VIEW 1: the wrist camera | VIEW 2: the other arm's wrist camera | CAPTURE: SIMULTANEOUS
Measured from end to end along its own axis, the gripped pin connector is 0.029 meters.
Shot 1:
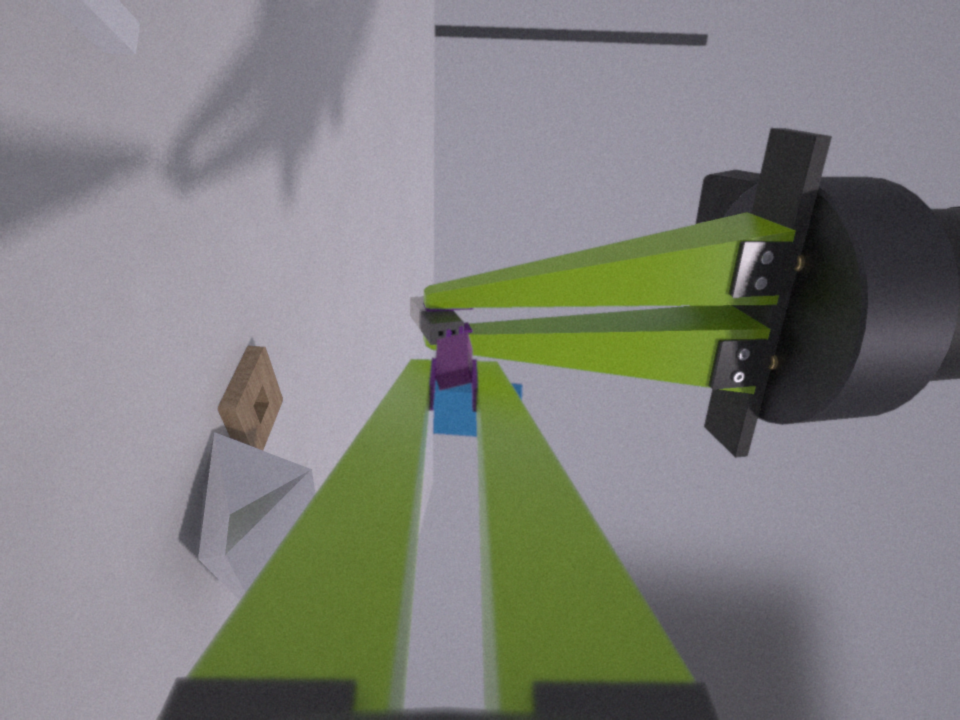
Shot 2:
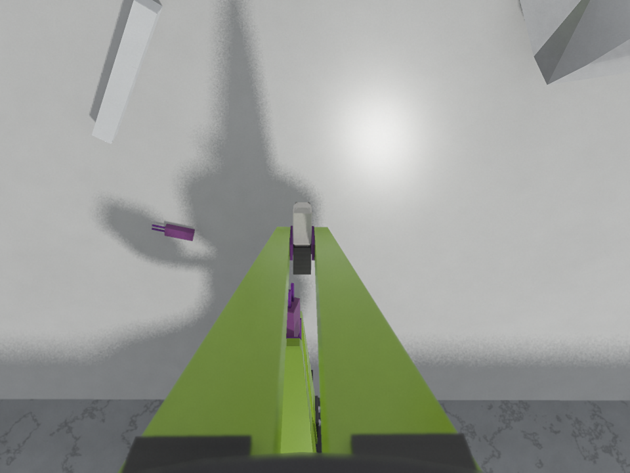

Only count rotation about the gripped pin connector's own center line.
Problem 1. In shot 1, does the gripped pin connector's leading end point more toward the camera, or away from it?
away
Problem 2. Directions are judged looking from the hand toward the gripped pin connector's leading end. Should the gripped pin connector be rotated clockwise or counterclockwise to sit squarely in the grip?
clockwise
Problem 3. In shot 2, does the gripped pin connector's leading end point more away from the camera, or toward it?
toward
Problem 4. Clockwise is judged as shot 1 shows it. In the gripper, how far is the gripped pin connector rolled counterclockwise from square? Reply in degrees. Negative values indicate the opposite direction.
17
